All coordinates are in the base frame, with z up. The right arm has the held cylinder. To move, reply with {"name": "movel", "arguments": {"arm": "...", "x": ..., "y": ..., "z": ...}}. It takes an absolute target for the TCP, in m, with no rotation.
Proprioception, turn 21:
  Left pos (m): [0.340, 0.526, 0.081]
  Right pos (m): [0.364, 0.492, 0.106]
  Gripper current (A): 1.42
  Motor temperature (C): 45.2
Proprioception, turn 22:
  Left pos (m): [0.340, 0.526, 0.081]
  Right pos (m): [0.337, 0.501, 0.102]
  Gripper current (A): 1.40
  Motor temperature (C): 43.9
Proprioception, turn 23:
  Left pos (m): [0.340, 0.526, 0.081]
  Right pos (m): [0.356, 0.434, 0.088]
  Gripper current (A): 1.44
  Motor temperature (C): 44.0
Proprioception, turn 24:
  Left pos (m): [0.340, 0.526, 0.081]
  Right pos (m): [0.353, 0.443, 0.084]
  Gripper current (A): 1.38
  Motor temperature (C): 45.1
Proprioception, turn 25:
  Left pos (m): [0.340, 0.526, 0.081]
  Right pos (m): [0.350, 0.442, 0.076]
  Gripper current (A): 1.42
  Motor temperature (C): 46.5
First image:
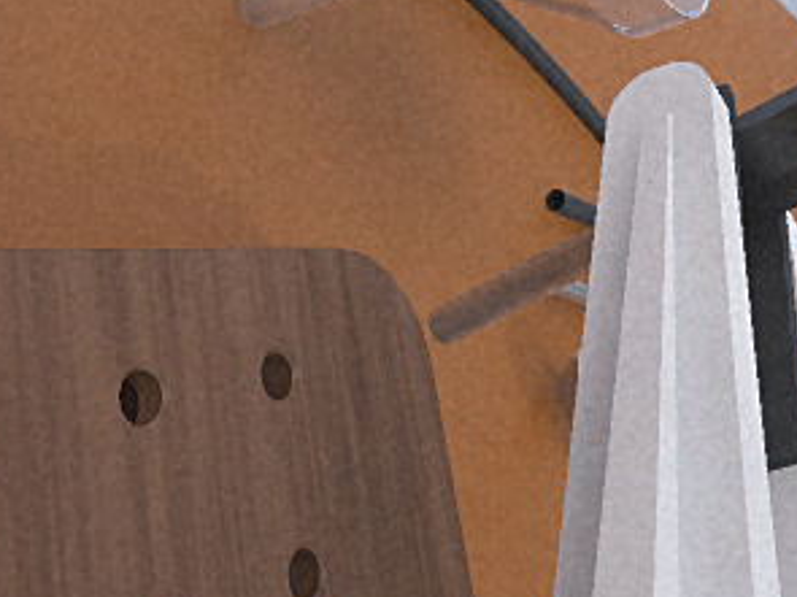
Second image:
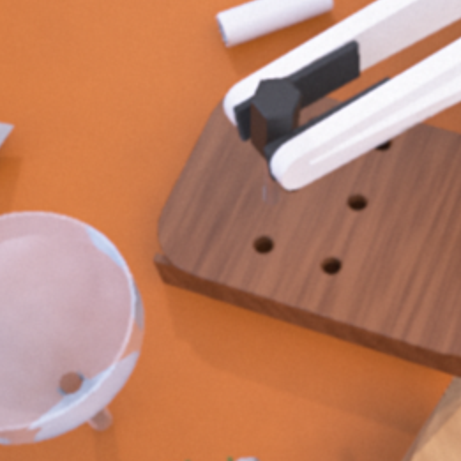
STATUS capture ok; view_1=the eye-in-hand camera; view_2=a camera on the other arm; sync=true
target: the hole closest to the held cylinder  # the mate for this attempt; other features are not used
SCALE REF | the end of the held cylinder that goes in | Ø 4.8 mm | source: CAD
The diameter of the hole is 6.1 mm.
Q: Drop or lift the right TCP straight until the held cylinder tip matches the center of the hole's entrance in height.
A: {"name": "movel", "arguments": {"arm": "right", "x": 0.350, "y": 0.442, "z": 0.048}}

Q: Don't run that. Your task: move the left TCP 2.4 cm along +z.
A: {"name": "movel", "arguments": {"arm": "left", "x": 0.340, "y": 0.526, "z": 0.105}}
